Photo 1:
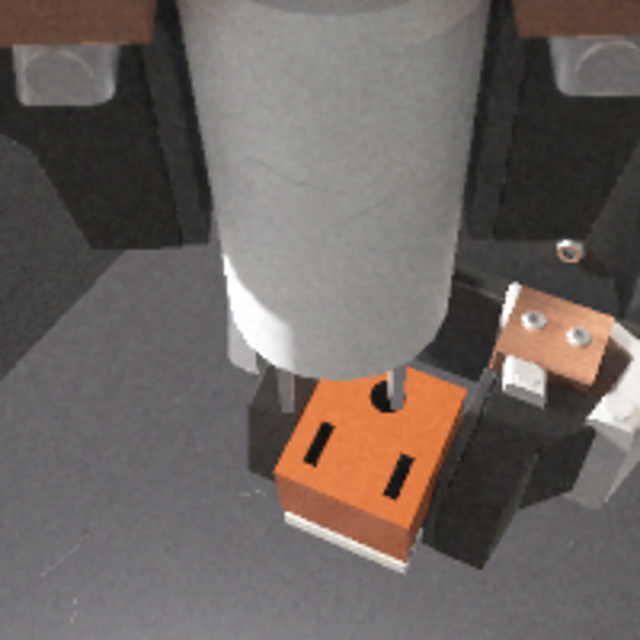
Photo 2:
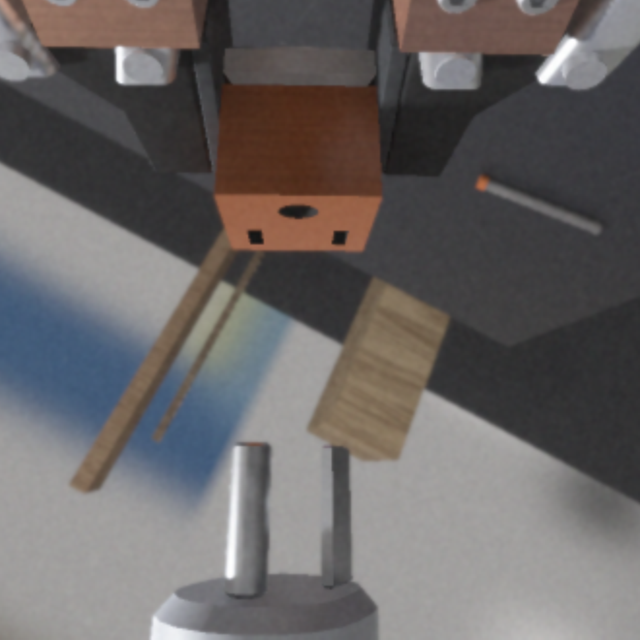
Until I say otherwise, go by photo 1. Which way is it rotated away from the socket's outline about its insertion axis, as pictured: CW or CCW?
CCW
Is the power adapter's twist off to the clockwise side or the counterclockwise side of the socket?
counterclockwise
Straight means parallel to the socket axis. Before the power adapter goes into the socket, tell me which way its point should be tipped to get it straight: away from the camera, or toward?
Away
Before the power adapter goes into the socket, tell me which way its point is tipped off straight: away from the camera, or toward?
Toward
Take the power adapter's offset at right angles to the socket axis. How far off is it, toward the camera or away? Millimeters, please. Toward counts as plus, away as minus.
+2.1 mm
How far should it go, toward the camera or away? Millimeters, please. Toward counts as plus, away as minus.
-2.1 mm
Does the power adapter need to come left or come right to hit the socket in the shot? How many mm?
Right, 3.9 mm
